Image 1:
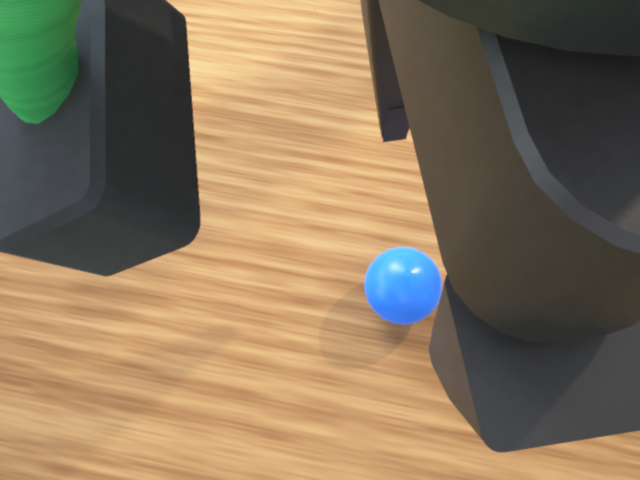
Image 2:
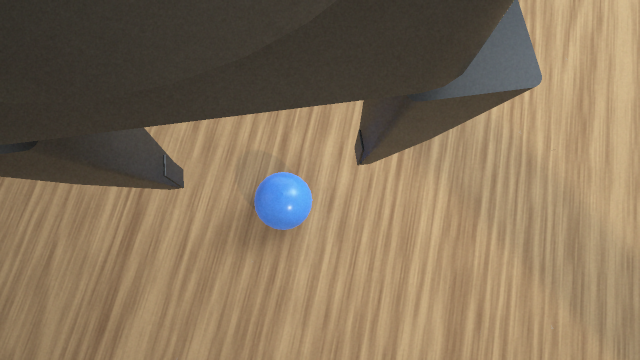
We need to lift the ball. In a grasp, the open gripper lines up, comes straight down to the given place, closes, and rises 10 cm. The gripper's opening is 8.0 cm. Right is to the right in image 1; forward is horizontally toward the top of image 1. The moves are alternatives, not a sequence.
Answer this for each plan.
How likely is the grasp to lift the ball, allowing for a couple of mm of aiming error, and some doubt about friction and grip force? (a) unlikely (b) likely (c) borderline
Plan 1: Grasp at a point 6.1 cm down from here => b
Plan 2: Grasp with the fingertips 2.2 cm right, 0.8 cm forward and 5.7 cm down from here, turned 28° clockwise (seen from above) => a
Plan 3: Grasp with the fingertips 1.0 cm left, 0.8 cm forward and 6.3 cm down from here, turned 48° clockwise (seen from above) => c
